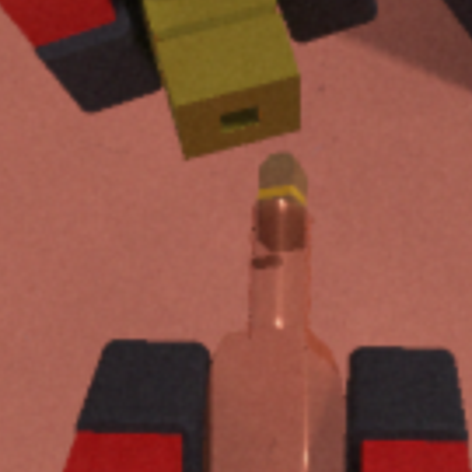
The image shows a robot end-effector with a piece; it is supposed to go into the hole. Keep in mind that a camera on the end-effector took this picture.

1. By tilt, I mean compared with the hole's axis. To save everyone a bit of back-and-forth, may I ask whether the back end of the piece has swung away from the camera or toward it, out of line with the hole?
Toward
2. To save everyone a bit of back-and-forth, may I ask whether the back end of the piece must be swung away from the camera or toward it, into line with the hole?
Away
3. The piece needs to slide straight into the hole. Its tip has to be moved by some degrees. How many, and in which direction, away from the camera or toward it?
3 degrees, toward the camera.
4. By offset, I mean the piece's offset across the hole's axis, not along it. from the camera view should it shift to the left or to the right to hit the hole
to the left
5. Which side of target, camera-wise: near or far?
Near.
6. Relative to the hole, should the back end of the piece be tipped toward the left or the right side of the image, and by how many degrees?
Toward the right side, 17 degrees
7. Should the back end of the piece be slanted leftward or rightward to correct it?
It should be slanted rightward.
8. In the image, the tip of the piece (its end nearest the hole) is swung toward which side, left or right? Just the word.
right
